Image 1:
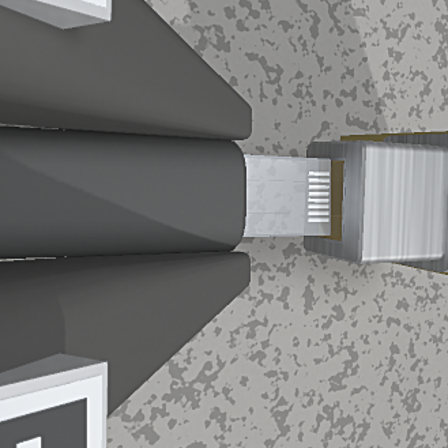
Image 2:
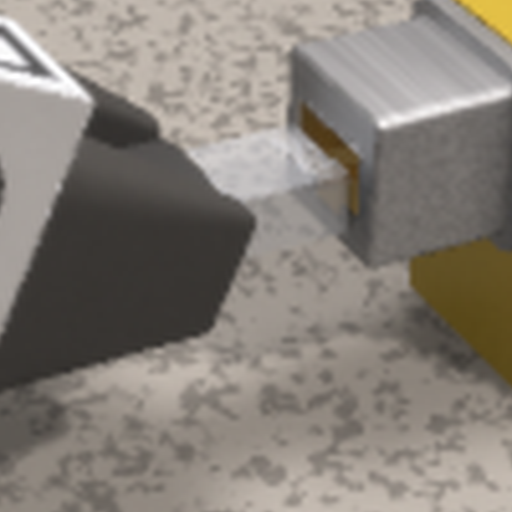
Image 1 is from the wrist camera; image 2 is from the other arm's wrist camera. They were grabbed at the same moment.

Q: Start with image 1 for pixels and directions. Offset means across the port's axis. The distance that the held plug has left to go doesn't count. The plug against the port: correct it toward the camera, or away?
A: toward the camera
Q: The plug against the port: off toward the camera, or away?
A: away
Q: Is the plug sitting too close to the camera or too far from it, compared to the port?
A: Too far
